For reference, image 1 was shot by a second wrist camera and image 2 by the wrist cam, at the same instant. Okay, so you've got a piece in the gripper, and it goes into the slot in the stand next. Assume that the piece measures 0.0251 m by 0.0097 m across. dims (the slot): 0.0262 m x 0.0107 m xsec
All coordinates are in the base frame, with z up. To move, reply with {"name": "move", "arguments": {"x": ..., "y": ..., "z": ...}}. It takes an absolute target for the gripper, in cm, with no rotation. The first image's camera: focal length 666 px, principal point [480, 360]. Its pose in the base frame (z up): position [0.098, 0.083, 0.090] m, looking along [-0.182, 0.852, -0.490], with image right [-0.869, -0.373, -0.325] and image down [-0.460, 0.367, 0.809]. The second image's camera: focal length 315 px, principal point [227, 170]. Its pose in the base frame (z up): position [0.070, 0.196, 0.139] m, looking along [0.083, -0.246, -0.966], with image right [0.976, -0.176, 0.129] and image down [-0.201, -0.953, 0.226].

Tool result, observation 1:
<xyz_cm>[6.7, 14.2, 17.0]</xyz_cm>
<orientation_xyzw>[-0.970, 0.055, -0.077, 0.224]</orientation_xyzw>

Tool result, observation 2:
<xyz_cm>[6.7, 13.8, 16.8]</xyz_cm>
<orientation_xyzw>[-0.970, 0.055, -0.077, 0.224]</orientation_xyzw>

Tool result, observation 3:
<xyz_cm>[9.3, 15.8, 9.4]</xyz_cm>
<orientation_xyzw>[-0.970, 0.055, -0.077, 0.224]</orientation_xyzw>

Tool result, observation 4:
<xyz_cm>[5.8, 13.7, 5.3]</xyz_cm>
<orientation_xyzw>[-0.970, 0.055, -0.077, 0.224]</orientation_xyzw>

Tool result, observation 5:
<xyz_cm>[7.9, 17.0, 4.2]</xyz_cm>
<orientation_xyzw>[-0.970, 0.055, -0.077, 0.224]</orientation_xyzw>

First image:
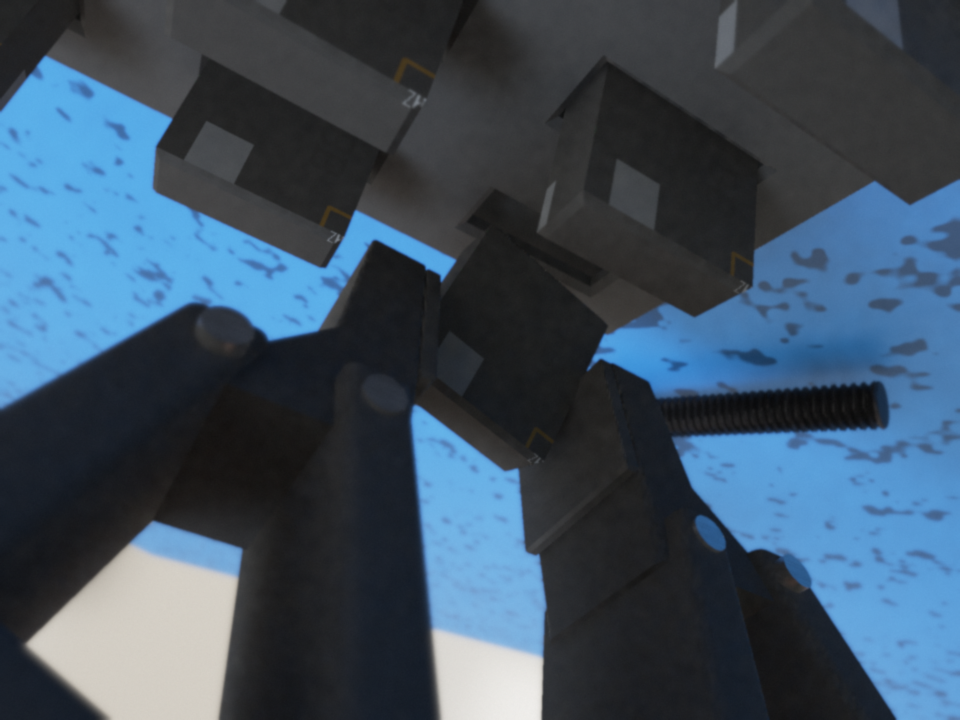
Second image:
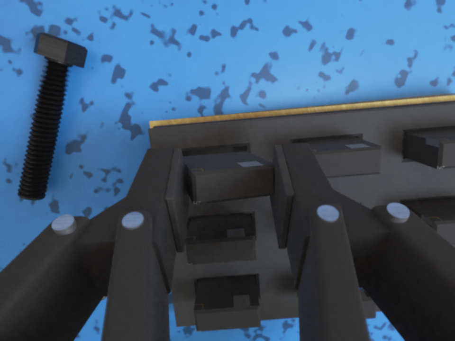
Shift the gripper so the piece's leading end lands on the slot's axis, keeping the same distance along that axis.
{"name": "move", "arguments": {"x": 7.9, "y": 17.0, "z": 4.2}}
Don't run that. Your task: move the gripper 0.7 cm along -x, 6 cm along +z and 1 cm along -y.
{"name": "move", "arguments": {"x": 7.2, "y": 16.0, "z": 10.2}}
